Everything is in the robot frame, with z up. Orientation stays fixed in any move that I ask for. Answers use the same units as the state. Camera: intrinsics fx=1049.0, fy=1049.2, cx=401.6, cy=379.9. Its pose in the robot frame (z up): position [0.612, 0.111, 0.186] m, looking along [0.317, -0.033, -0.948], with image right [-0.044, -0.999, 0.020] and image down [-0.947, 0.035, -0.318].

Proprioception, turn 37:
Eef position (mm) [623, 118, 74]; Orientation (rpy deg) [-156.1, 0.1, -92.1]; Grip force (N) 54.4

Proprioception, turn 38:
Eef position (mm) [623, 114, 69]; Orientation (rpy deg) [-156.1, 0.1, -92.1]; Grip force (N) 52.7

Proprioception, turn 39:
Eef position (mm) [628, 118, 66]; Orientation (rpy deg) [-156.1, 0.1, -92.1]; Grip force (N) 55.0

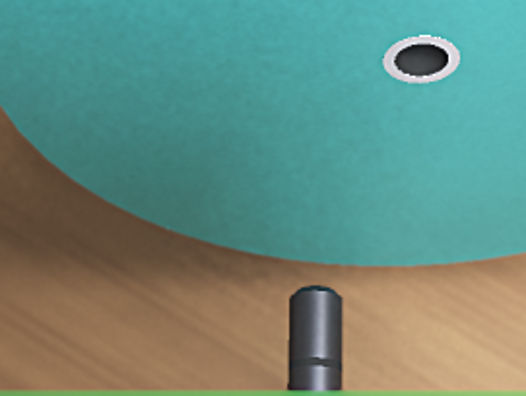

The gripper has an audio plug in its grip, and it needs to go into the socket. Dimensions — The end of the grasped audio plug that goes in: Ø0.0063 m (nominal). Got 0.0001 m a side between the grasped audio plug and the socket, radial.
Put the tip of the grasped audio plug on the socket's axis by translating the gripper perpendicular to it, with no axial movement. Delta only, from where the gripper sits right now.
[0, -14, 7]
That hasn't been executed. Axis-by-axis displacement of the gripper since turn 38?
[5, 4, -3]
